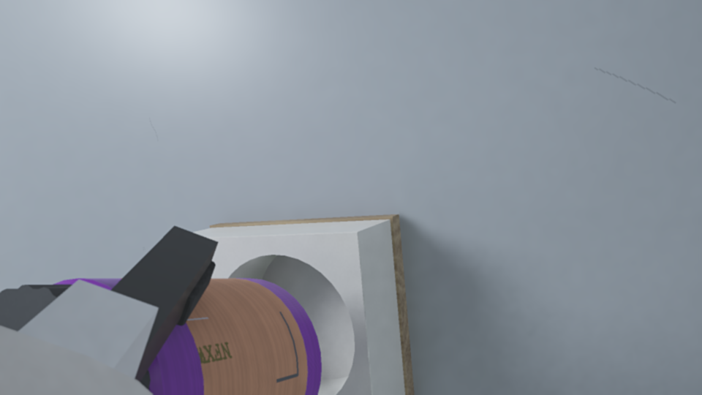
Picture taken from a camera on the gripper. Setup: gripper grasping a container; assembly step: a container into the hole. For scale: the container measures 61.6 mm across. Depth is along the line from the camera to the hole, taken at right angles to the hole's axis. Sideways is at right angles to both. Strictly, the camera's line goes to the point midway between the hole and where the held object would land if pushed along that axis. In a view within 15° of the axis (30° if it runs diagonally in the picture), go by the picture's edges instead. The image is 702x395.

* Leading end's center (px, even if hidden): (251, 361)
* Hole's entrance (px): (280, 333)
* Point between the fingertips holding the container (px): (149, 371)
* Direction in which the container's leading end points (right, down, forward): [0.43, 0.13, 0.89]
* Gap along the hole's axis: 30.9 mm
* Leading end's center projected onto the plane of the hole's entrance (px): (291, 336)
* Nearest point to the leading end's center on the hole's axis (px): (239, 359)

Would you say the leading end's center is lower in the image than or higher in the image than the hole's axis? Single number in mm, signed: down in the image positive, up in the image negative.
3.3

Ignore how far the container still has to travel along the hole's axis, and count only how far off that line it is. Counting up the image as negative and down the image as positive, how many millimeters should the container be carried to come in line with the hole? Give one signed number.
-3.3 mm

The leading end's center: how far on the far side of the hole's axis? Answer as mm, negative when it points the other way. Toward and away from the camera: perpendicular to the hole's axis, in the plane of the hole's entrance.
-4.3

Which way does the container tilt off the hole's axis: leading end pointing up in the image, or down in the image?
Down
